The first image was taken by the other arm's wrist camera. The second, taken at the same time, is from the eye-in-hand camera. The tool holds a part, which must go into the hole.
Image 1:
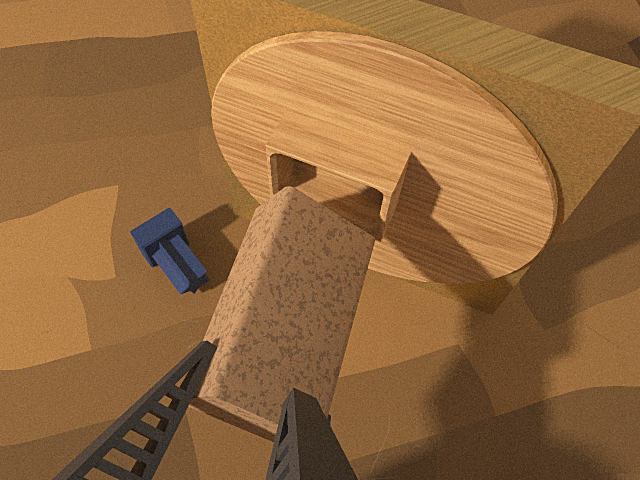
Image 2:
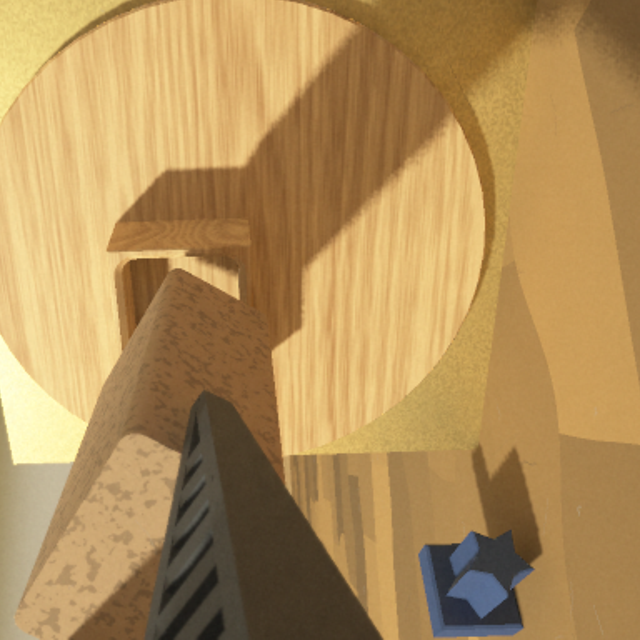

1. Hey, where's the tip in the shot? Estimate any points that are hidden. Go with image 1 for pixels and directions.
(314, 224)
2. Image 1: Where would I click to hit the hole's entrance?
(326, 196)
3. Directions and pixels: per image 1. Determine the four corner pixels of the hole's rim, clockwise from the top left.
(273, 153), (383, 194), (374, 235), (277, 198)
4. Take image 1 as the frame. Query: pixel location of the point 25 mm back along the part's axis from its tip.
(297, 277)
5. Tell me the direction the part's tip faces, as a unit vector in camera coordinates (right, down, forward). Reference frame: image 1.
[0.27, -0.83, 0.48]
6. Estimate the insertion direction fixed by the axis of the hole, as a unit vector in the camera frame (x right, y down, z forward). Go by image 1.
[0.40, -0.80, 0.45]
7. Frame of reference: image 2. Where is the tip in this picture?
(183, 356)
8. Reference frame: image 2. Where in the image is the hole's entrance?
(183, 332)
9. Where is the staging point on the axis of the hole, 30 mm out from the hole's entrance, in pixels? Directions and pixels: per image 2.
(179, 393)
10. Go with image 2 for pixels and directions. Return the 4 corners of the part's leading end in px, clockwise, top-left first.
(173, 263), (272, 317), (192, 442), (98, 393)
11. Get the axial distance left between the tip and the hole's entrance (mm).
14.3
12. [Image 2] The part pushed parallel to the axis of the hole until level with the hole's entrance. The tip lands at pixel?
(185, 329)
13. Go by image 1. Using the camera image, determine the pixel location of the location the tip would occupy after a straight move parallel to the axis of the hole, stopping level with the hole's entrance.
(328, 198)
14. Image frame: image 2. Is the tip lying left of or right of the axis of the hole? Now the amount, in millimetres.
0.4 mm right
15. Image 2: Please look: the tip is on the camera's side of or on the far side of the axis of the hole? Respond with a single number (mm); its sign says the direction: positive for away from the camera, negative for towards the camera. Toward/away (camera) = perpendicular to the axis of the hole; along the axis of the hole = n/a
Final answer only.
-1.1
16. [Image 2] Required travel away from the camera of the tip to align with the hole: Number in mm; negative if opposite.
+1.1
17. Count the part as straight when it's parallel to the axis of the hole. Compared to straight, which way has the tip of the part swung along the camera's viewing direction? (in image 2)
Away from the camera
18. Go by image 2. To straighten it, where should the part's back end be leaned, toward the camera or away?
It should be leaned away from the camera.
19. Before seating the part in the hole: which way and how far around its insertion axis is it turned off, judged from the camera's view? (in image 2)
clockwise 32°
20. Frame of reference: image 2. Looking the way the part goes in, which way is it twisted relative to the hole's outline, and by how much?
Clockwise, 32°
